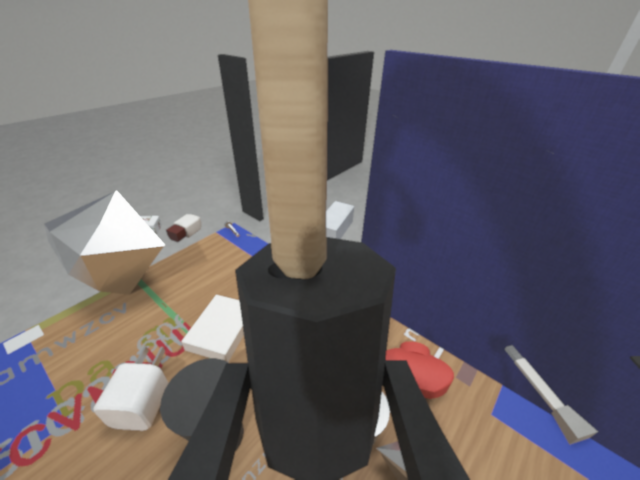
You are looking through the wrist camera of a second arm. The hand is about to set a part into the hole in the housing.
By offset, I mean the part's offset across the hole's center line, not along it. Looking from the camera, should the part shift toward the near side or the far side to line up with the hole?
Far side
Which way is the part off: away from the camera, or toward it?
toward
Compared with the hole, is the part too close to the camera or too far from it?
Too close
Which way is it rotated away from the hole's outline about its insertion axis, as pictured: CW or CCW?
CW
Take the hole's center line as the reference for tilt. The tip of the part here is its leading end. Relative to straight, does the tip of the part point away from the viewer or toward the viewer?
away
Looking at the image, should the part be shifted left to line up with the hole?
Yes
